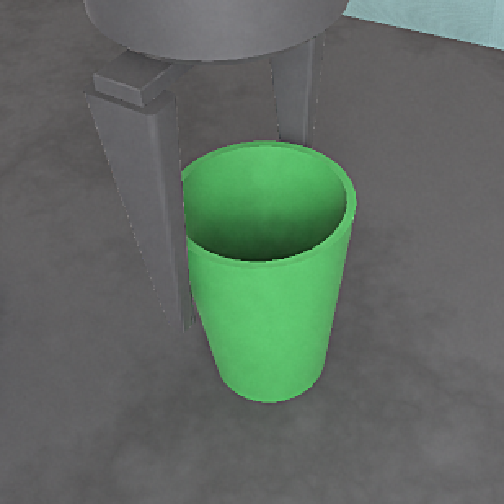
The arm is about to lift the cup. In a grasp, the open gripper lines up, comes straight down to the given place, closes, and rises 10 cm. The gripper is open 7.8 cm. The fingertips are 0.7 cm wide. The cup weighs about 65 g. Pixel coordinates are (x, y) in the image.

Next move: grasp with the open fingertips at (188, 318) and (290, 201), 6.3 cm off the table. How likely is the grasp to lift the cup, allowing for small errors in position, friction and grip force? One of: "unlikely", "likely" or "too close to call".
likely
